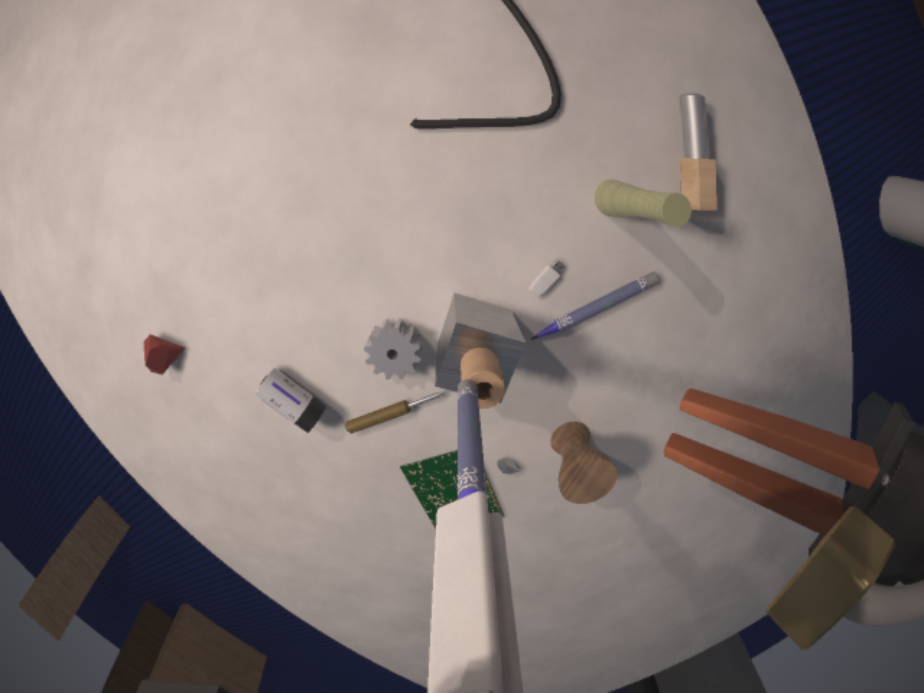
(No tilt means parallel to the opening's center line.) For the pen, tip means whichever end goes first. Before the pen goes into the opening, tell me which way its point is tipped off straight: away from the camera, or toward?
Away
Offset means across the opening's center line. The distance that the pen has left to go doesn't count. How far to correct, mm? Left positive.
-8 mm
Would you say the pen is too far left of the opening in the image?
Yes
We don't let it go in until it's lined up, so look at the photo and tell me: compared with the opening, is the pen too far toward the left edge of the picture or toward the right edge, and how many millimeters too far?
Toward the left edge, 8 mm
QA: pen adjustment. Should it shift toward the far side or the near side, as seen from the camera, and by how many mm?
Far side, 4 mm
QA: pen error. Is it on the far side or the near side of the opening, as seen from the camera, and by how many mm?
Near side, 4 mm
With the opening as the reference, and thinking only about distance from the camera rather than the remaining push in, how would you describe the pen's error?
Closer to the camera than the target
